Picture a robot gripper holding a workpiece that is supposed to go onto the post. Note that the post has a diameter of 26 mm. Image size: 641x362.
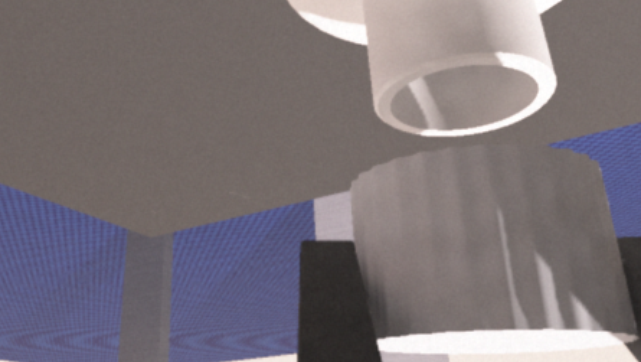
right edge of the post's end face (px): (552, 87)
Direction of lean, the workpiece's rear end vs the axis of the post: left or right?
left
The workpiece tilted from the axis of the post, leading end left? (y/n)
no
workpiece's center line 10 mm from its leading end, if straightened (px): (483, 258)
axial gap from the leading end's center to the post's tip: 14.1 mm
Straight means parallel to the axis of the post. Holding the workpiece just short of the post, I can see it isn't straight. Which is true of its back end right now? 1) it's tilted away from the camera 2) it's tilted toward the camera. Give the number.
1
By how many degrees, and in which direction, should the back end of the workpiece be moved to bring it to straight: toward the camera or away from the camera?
4.0°, toward the camera
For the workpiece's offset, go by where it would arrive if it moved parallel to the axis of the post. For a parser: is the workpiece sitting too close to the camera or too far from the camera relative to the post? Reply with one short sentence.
It is too close to the camera.
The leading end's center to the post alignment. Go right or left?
right
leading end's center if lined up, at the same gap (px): (479, 192)
